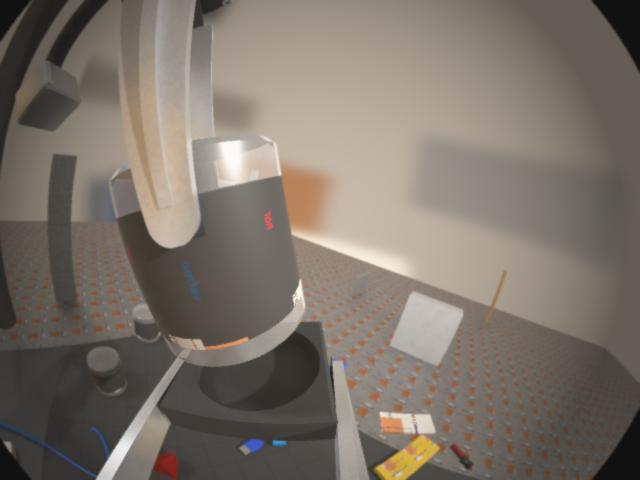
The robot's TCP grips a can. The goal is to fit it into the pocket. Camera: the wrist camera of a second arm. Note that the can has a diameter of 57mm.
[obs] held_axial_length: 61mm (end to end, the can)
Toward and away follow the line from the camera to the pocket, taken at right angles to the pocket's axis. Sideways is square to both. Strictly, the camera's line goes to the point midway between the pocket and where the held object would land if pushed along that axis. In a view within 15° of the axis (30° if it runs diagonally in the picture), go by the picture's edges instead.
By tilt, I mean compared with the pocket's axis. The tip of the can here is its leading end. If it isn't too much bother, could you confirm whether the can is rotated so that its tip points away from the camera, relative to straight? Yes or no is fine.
Yes
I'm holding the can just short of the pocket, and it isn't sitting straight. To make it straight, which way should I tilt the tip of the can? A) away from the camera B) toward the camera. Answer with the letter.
B
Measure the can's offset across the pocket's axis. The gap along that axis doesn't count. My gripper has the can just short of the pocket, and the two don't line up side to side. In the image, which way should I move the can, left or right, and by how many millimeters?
Right, 5.3 mm
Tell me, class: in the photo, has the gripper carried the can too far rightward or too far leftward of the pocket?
It has carried it too far leftward.
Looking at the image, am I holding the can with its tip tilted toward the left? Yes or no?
No
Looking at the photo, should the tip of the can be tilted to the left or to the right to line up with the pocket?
To the left.
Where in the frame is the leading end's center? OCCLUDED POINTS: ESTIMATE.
(234,317)
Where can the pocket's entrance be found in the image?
(255,359)
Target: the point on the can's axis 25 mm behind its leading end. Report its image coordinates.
(214,259)
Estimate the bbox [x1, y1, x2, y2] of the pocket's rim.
[193, 325, 320, 410]
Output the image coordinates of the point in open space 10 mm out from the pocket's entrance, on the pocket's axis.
(252,343)
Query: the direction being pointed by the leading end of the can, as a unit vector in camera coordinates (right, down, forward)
[0.15, 0.94, 0.30]
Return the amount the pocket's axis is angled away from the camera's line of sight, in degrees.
48.2
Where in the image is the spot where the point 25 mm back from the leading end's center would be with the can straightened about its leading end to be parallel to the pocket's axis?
(225,256)
